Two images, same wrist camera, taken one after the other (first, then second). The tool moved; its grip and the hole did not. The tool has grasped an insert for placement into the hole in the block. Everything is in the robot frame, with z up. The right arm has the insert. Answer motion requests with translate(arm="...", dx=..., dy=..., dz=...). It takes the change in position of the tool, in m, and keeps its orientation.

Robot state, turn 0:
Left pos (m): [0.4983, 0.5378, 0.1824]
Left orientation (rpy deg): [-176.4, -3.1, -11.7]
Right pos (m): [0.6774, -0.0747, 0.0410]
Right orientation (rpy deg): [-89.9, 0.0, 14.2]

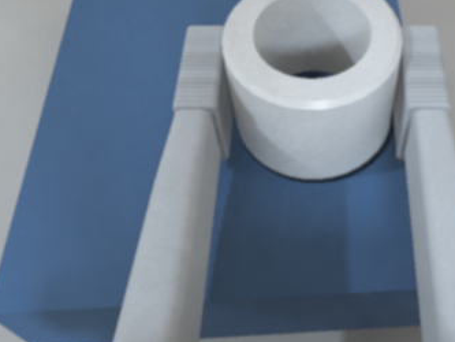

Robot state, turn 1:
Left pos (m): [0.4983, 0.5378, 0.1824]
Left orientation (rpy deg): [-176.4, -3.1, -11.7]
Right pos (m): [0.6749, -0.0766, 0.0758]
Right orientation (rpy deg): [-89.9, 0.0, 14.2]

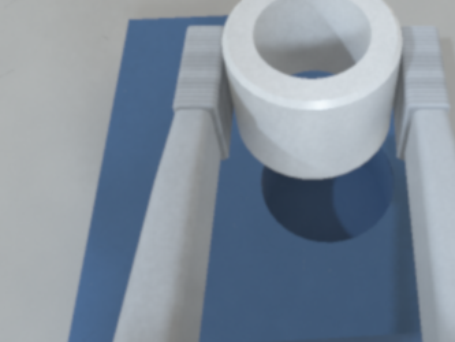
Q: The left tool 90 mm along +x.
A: translate(arm="left", dx=0.0900, dy=0.0000, dz=0.0000)

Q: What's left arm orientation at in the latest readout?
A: [-176.4, -3.1, -11.7]
